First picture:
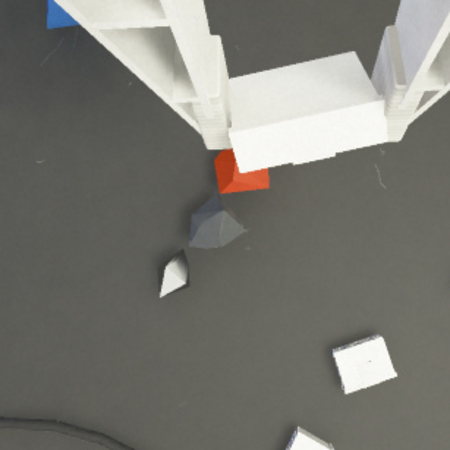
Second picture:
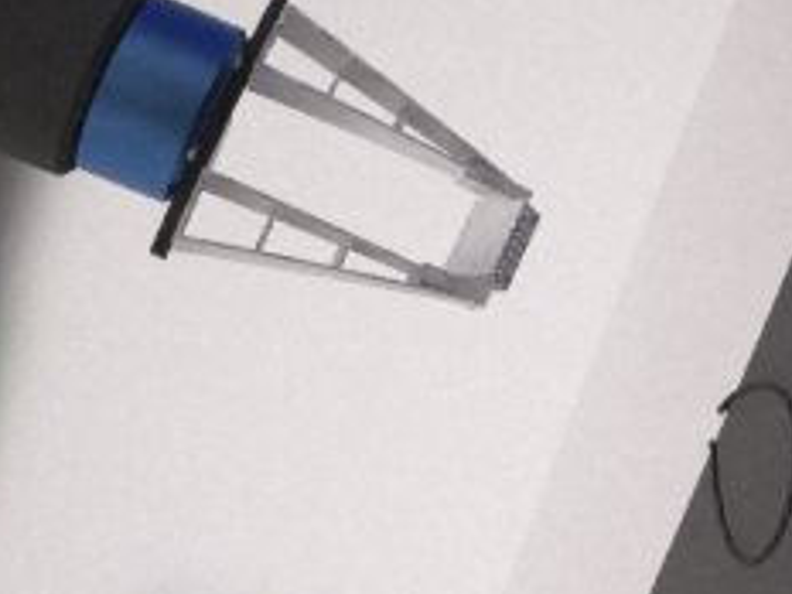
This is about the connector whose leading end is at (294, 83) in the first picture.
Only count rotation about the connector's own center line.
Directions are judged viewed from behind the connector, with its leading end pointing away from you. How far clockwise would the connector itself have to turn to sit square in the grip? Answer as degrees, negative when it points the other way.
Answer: 8
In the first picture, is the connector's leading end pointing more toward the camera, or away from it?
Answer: away
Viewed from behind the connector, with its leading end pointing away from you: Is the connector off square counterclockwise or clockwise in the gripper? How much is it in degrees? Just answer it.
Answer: 8° counterclockwise
